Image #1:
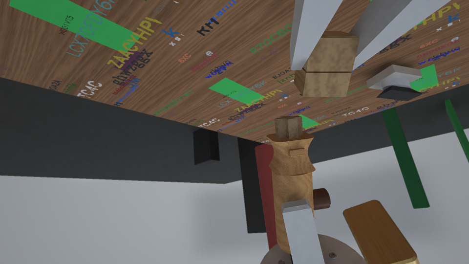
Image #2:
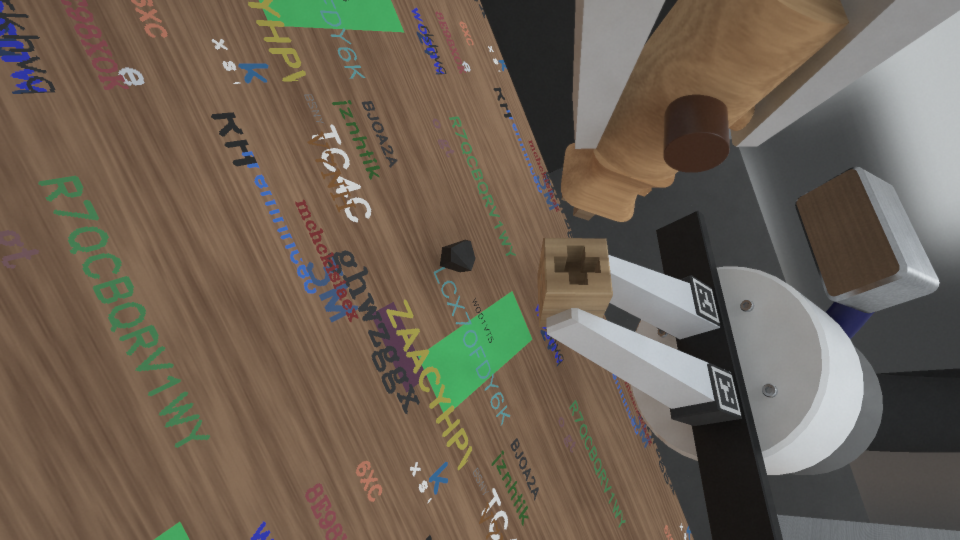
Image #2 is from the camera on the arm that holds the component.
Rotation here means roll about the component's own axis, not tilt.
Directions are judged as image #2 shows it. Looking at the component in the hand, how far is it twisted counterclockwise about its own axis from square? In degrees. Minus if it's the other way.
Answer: -11
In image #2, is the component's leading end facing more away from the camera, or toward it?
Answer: Away
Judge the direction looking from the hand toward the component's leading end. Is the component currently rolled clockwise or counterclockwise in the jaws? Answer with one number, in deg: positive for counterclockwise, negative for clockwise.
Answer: -11
